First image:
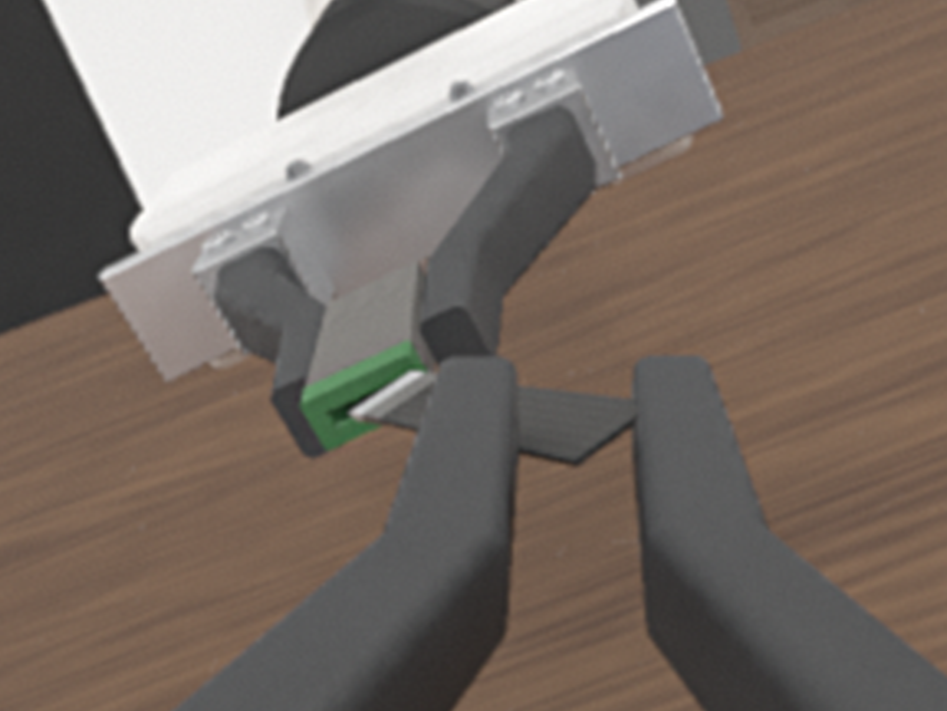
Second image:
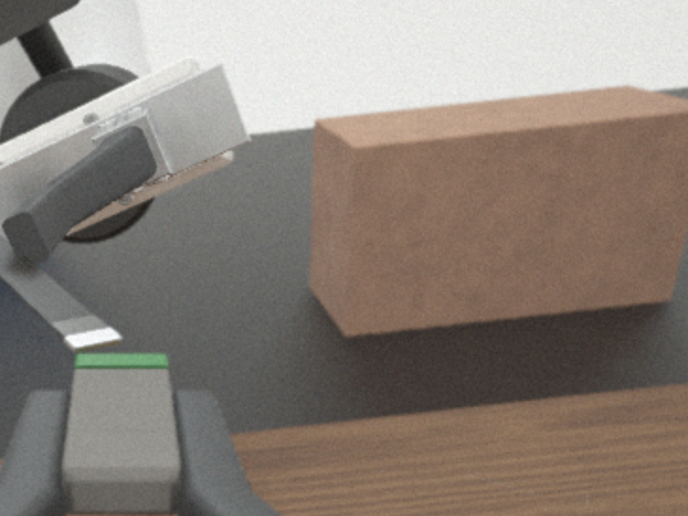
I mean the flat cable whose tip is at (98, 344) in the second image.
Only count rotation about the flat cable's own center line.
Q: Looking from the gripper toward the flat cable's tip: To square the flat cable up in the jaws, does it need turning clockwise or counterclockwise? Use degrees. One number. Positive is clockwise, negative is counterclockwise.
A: 30.5

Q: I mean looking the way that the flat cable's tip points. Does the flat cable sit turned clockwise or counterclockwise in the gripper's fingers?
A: Counterclockwise

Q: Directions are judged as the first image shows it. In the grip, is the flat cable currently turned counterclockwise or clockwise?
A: Counterclockwise

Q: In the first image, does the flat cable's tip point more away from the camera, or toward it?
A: Away

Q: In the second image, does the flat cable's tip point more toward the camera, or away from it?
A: Toward

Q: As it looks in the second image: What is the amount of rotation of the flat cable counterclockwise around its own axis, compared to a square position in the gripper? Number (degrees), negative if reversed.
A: -30.5
